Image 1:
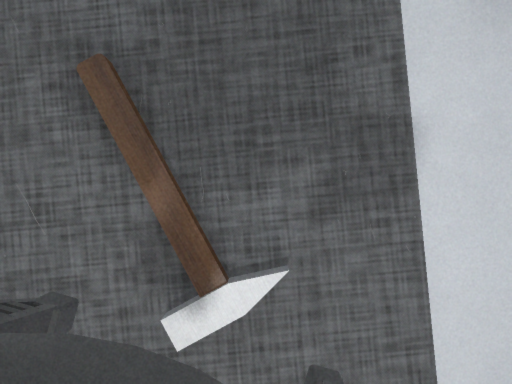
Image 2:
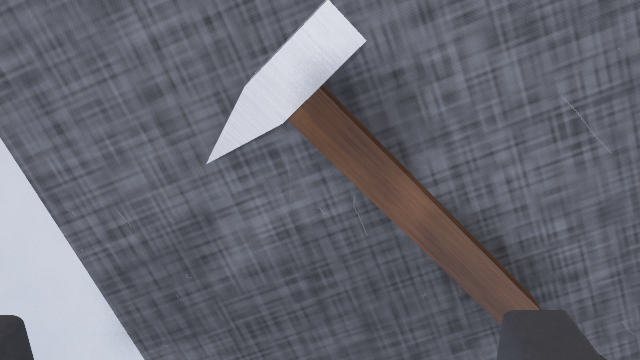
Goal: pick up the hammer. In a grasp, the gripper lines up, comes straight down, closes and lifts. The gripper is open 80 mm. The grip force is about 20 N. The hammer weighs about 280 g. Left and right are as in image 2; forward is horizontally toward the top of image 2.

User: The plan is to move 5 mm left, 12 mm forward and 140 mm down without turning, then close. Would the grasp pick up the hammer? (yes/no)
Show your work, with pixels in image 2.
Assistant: Open fingertips: (190, 98) and (381, 95)
Their height above the table: 18 mm
Way in: clear.
The fingers overlap it by 3 mm from their tips.
Width at the pads: 35 mm
Once gripped, the pads press on it about 5° from head-on.
Weight: about 280 g
Center of mass: (306, 95), 13 mm horizontally from the middle of where it's gripped
The pads can hold that.
Answer: yes
